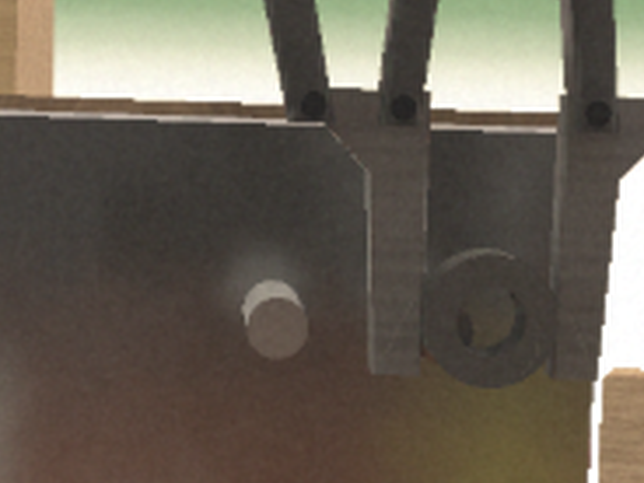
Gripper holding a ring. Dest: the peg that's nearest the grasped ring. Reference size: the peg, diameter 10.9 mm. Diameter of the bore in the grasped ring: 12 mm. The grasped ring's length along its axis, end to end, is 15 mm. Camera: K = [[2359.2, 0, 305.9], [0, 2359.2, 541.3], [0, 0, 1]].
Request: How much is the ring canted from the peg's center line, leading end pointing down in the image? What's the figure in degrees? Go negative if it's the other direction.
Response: 0.0

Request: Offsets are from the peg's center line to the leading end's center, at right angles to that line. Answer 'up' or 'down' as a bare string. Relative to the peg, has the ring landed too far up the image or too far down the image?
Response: up
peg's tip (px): (442, 332)
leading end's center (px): (481, 313)
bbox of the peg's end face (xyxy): [412, 302, 473, 363]
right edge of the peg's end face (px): (473, 332)
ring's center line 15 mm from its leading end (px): (491, 321)
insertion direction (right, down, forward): [-0.04, -0.18, 0.98]
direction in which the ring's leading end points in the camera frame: [-0.04, -0.18, 0.98]
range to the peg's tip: 42.0 cm

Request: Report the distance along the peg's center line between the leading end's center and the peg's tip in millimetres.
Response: Can't tell exactly from nearly end-on: about 0 to 24 mm. A side view would settle it.
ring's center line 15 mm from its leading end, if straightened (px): (491, 321)
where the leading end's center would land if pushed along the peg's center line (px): (481, 313)
